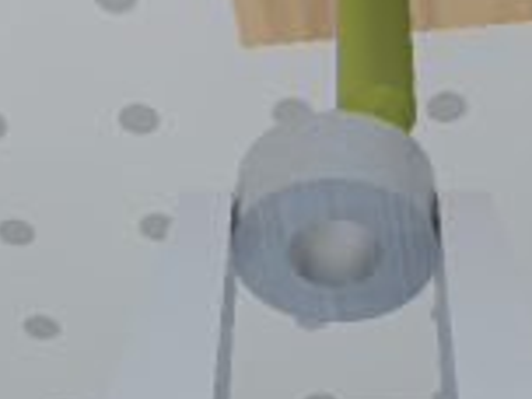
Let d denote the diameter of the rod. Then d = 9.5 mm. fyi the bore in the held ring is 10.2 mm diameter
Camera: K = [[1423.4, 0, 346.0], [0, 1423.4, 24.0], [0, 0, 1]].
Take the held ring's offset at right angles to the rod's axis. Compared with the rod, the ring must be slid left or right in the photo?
Right

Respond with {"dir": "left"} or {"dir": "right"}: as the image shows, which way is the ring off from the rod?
{"dir": "left"}

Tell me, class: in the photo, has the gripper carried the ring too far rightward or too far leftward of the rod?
It has carried it too far leftward.
